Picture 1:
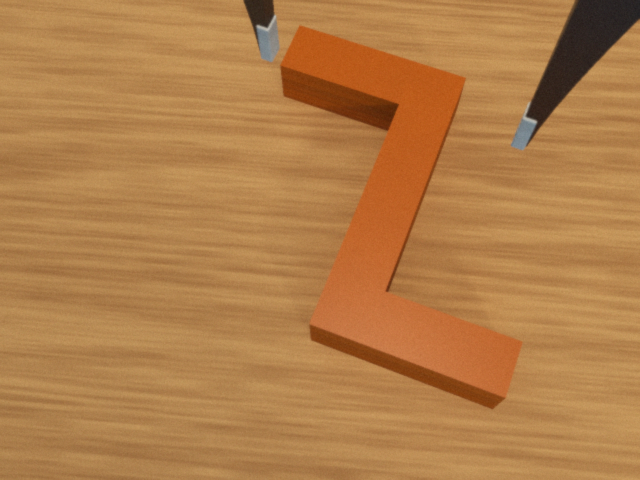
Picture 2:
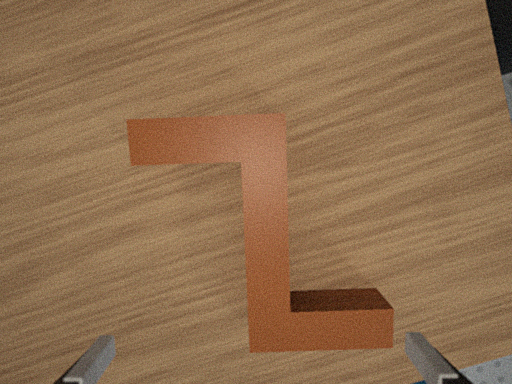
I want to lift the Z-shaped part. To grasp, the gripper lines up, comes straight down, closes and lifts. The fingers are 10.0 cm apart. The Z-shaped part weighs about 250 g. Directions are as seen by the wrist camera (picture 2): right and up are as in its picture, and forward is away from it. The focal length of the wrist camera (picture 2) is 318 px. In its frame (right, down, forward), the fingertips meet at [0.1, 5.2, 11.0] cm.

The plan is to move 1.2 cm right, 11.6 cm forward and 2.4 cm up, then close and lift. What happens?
It's held firmly, and lifts cleanly.
